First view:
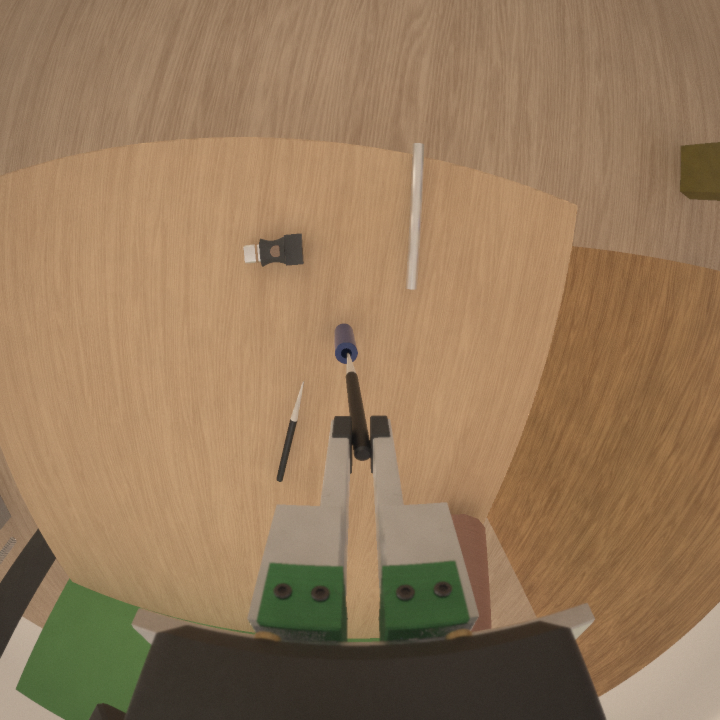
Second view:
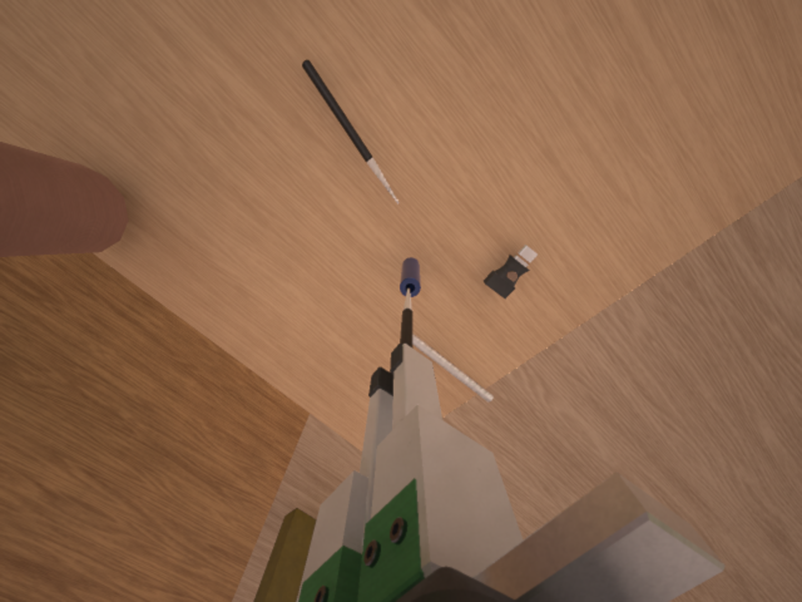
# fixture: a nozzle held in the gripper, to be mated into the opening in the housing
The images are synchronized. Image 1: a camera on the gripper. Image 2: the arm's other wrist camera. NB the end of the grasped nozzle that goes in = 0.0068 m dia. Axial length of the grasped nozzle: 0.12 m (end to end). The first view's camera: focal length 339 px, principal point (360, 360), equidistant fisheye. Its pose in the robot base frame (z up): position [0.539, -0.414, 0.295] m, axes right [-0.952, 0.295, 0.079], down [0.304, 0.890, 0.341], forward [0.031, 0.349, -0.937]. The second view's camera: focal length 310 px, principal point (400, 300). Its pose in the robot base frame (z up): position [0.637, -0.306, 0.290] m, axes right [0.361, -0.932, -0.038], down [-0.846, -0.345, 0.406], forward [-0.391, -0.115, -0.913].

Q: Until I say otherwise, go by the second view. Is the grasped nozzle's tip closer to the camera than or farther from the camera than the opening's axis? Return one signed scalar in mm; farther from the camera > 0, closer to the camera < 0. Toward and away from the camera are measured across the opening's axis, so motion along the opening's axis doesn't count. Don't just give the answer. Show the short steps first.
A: The second view: tip at (408, 289), opening at (410, 287)
The first view: tip at (348, 354), opening at (346, 353)
Let g be the gap along the axis, d the offset away from the second view's camera, and s the offset to the right in the second view
s ≈ -1.1 mm
In the second view it looks 1.1 mm out along the axis: 0.37 g + 0.93 d + 0.01 s = 1.1
In the first view it looks 0.8 mm out along the axis: 0.33 g - 0.49 d - 0.81 s = 0.8
Solving: g = 0.9 mm, d = 0.8 mm
Answer: +0.8

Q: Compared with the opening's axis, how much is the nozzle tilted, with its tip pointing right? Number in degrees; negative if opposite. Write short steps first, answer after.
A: Tip at (408, 289)
50 mm back along its center line: (407, 319)
If it were straight, that would be at (407, 319)
The difference has a component of 0.0 px left
At about 1.61 px/mm, that's 0.0 / 1.61 = 0.0 mm
Its back end leans asin(0.0 / 50) = 0° that way
Answer: 0

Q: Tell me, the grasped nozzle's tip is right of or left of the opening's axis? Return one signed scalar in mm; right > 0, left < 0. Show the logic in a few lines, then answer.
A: Tip at (408, 289), opening at (410, 287)
Gap along the axis ≈ 0.8 mm
Pushed straight in, it lands at (408, 288)
Its miss has a component of 1.5 px left
Scale that way ≈ 1.3 px/mm
Offset = 1.5 / 1.3 = 1.2 mm
Answer: -1.2

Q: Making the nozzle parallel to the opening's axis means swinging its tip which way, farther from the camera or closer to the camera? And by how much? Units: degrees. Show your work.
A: If it were straight, the nozzle would be seen about 22° from end-on
It's seen about 22° from end-on
Its back end leans 22 - 22 = 0°
Answer: 0°
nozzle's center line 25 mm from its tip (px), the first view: (350, 366)
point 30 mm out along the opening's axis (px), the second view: (409, 304)
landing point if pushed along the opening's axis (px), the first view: (348, 353)

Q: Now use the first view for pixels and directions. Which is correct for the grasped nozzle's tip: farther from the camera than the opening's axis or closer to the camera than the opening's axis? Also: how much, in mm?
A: 0.5 mm farther
